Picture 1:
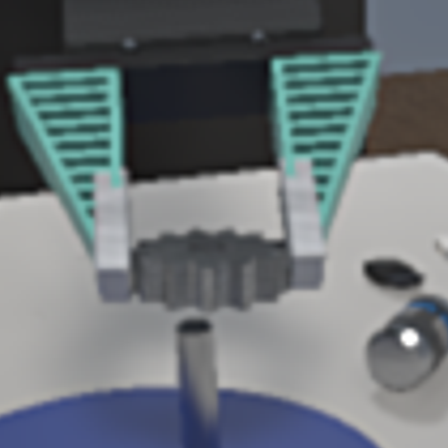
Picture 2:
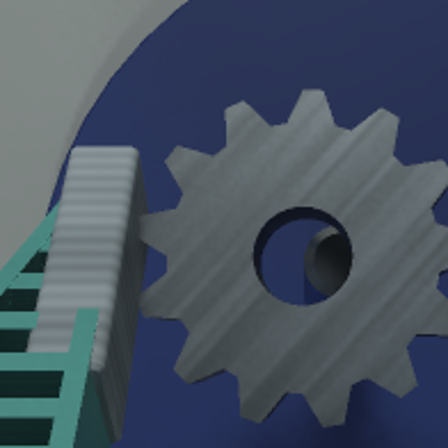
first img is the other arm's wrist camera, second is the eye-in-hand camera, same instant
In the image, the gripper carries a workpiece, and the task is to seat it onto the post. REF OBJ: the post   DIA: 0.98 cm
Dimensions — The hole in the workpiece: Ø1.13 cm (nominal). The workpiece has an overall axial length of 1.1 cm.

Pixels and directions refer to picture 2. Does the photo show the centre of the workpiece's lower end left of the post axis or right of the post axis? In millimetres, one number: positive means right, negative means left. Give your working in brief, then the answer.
Leading end at (306, 264), post at (341, 260)
Gap along the axis ≈ 7.7 mm
Pushed straight on, it lands at (306, 272)
Its miss has a component of 34.5 px left
Scale that way ≈ 7.68 px/mm
Offset = 34.5 / 7.68 = 4.5 mm
Final answer: -4.5
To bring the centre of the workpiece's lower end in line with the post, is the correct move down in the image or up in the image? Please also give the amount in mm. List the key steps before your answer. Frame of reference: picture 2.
Leading end at (306, 264), post at (341, 260)
Gap along the axis ≈ 7.7 mm
Pushed straight on, it lands at (306, 272)
Its miss has a component of 12.3 px down in the image
Scale that way ≈ 7.57 px/mm
Offset = 12.3 / 7.57 = 1.6 mm
Final answer: Up, 1.6 mm
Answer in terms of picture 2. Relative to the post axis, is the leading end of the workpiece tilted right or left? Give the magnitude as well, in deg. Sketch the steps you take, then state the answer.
Leading end at (306, 264)
10 mm back along its center line: (303, 256)
If it were straight, that would be at (307, 252)
The difference has a component of 4.0 px left
At about 8.82 px/mm, that's 4.0 / 8.82 = 0.5 mm
Its back end leans asin(0.5 / 10) = 3° that way, so its leading end points right
Final answer: Right, 3°
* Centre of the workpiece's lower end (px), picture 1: (210, 289)
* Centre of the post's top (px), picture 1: (193, 322)
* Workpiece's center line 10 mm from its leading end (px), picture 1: (209, 249)
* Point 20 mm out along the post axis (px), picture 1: (189, 244)
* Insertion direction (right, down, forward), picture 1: [0.06, 0.92, 0.38]
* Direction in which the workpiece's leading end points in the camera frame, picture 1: [0.01, 0.94, 0.33]
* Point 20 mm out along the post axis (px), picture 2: (347, 234)
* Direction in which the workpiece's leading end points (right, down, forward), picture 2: [0.05, 0.11, 0.99]
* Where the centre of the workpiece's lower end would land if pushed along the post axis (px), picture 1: (211, 319)
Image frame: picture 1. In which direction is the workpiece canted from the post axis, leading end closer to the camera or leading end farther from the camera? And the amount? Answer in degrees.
Closer, 3°
